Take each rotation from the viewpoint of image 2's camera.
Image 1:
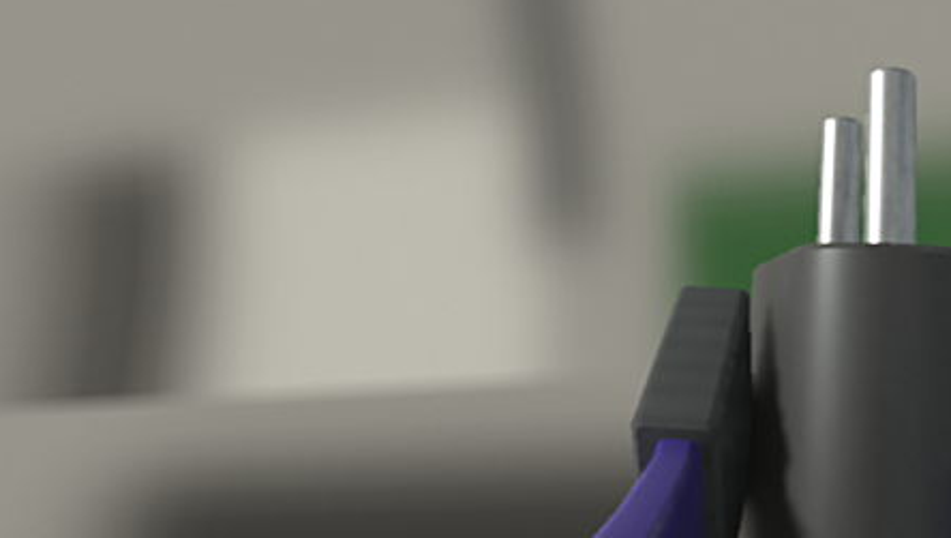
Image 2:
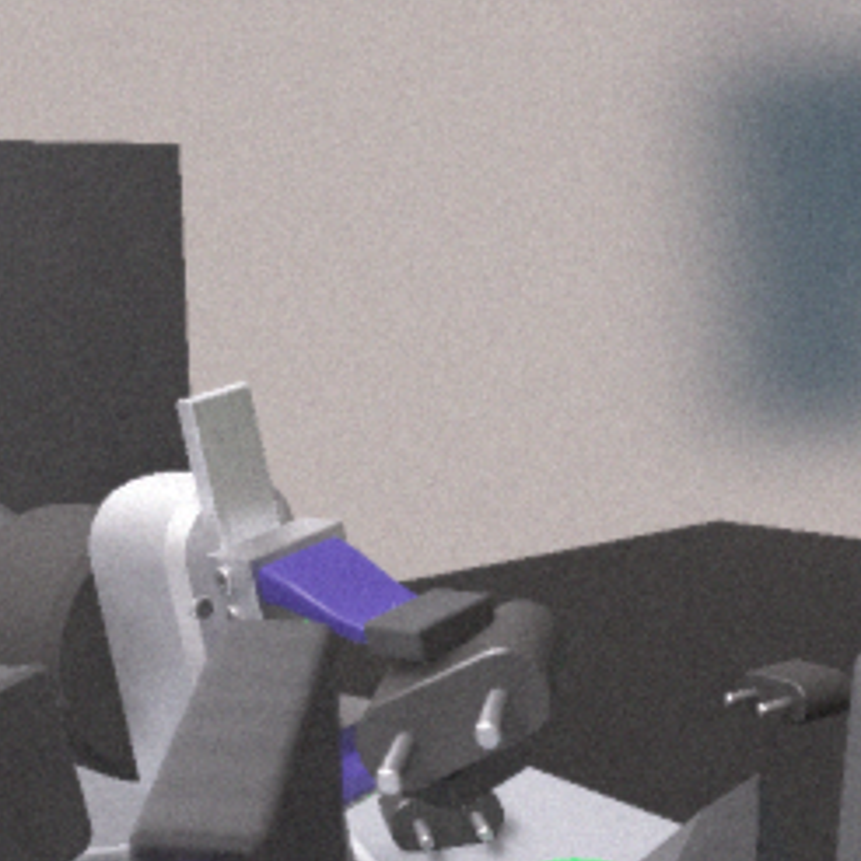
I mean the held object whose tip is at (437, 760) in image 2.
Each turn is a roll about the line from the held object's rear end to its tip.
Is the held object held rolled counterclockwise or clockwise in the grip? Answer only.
counterclockwise

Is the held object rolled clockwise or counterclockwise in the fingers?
counterclockwise
